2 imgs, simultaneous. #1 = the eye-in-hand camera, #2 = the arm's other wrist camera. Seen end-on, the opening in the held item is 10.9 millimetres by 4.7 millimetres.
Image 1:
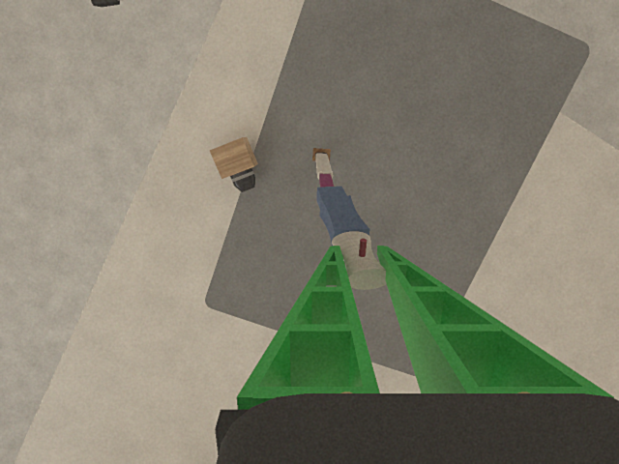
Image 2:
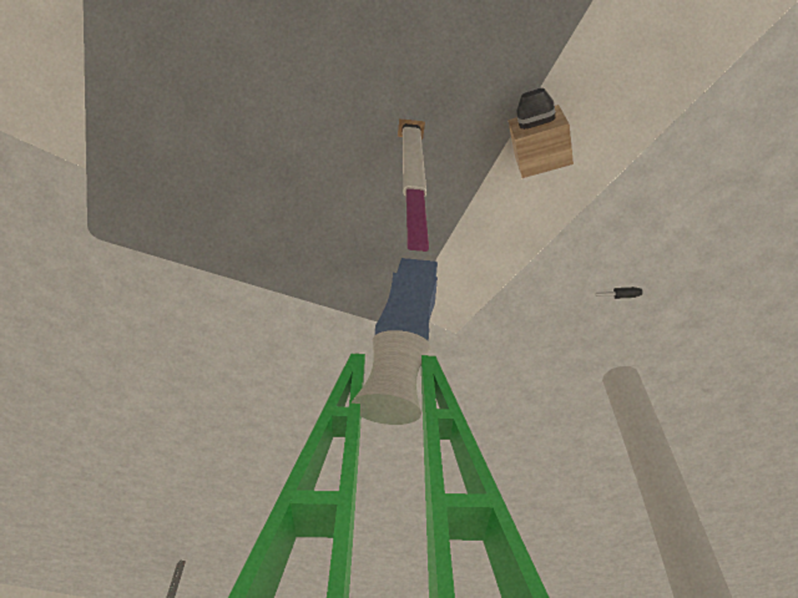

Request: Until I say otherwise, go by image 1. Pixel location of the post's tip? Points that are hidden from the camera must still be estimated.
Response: (328, 194)
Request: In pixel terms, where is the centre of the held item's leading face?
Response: (329, 193)
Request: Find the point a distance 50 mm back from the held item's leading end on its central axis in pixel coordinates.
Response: (346, 230)
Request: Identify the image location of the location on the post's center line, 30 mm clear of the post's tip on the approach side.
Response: (330, 207)
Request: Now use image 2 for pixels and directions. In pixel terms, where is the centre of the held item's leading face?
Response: (418, 269)
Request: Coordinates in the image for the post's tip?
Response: (418, 247)
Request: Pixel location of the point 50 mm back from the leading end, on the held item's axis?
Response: (405, 327)
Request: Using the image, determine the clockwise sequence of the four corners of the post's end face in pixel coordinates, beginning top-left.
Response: (407, 242), (429, 244), (428, 251), (406, 249)
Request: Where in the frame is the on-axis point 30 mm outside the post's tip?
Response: (420, 285)
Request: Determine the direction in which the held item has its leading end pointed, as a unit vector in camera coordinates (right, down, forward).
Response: [0.13, -0.47, 0.87]
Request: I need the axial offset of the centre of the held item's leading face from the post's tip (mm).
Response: 13 mm
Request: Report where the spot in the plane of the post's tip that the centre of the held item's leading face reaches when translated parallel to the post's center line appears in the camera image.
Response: (417, 254)
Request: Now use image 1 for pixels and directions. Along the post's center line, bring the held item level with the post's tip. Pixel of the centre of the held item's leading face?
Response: (328, 188)
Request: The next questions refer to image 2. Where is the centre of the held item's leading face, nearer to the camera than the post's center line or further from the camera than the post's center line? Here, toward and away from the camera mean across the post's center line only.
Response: Further
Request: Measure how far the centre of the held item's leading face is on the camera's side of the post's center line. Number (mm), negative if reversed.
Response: -4
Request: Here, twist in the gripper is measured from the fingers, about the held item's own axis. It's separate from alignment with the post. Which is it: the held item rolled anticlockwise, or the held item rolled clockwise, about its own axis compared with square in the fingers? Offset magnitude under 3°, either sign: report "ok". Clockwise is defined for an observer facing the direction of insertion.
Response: ok
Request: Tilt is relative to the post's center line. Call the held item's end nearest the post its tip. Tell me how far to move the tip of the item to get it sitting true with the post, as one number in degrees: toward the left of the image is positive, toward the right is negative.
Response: 7°
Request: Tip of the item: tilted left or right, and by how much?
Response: Right by 7°
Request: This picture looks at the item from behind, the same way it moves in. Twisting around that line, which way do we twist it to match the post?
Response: Clockwise.
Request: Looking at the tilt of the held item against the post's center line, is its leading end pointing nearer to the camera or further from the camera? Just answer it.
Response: Further
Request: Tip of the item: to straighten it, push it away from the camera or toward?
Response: Toward
